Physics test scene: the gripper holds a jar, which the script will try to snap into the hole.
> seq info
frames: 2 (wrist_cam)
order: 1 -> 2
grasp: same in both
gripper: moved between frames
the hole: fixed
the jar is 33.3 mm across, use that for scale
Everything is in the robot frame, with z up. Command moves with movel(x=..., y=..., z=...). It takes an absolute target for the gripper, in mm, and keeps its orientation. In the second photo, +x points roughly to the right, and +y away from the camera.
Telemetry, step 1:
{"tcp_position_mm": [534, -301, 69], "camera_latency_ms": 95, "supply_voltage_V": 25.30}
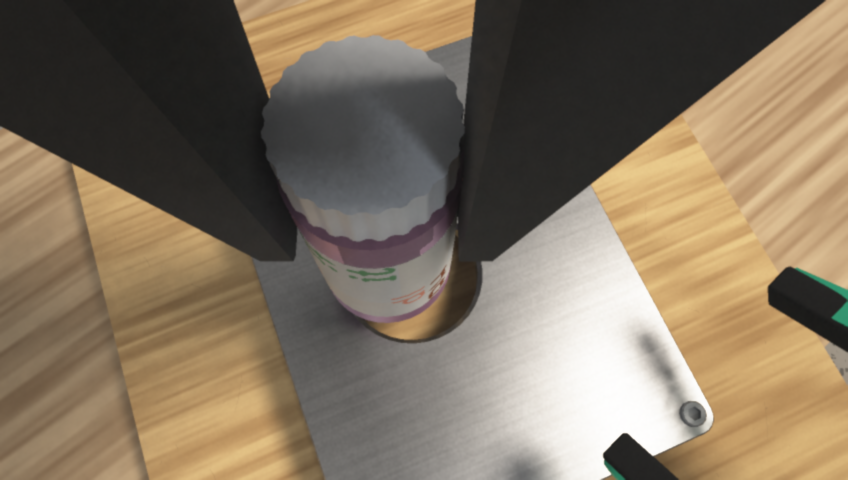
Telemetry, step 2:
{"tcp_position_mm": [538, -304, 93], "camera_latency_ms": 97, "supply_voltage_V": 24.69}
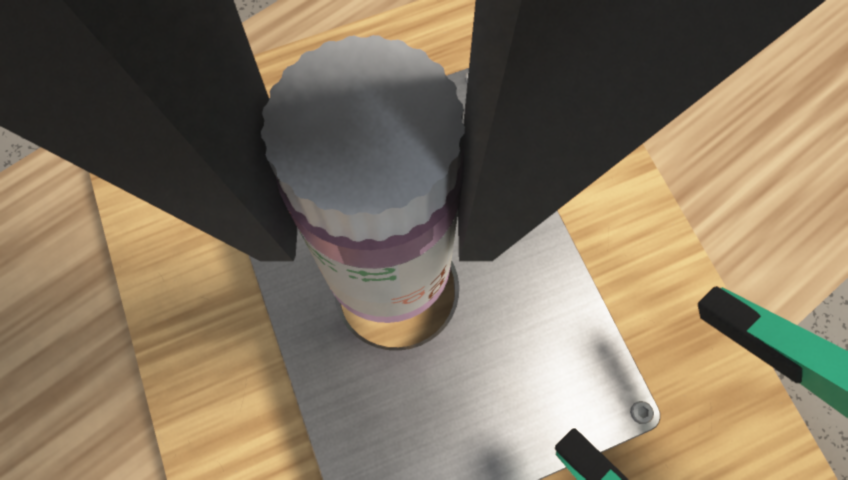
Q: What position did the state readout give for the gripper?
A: [538, -304, 93]
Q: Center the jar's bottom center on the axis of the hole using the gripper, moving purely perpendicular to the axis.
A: movel(x=539, y=-304, z=93)
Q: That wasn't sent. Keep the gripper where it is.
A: movel(x=538, y=-304, z=93)
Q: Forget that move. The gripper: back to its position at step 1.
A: movel(x=534, y=-301, z=69)
